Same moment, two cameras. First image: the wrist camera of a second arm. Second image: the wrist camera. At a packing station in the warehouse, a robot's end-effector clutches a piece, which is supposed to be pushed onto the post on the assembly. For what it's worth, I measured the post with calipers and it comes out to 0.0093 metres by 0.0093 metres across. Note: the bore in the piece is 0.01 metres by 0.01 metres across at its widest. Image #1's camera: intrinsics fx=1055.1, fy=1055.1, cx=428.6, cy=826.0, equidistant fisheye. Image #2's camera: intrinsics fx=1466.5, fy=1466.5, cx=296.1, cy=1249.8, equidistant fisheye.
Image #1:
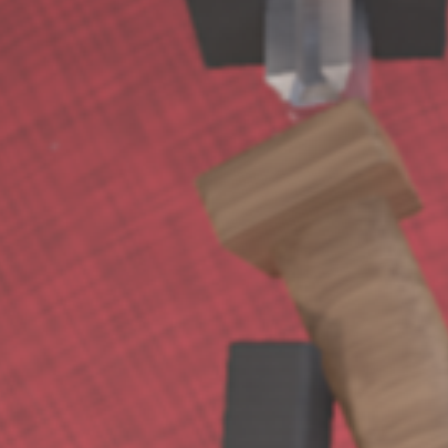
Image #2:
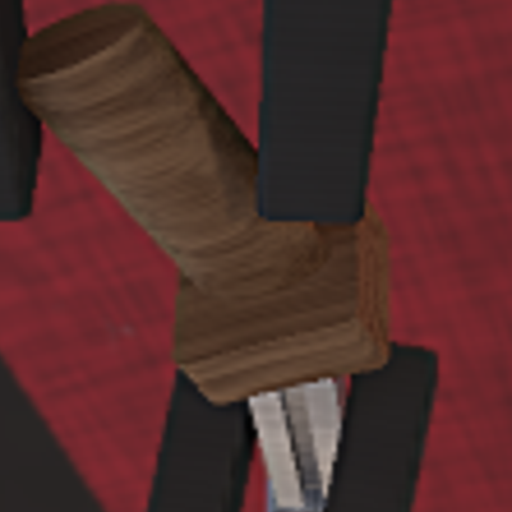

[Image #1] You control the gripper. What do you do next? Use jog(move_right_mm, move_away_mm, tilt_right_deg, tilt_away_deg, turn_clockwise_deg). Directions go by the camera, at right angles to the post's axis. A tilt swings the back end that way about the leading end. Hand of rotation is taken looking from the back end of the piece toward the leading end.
jog(2.1, 0.5, -21, -1, 1)
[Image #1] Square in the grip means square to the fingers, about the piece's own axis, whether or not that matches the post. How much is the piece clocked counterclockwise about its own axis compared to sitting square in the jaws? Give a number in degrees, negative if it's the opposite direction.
0
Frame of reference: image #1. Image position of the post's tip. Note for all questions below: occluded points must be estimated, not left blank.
(319, 105)
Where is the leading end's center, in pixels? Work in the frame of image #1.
(299, 162)
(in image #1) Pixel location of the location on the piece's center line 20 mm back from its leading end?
(371, 319)
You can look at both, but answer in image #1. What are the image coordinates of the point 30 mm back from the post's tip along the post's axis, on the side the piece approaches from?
(322, 355)
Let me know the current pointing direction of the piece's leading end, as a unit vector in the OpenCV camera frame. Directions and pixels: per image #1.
[-0.38, -0.90, -0.20]
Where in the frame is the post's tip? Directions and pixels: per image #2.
(288, 340)
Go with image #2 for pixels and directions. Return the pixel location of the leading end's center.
(300, 314)
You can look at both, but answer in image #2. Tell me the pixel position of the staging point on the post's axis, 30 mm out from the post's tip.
(256, 183)
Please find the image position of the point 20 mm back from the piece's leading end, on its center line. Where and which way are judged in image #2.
(205, 198)
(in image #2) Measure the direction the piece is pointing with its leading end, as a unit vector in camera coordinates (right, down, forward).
[0.42, 0.02, 0.91]
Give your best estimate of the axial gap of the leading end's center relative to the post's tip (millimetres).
8 mm
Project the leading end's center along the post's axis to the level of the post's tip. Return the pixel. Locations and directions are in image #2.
(307, 348)
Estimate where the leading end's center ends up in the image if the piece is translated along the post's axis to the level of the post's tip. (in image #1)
(299, 104)
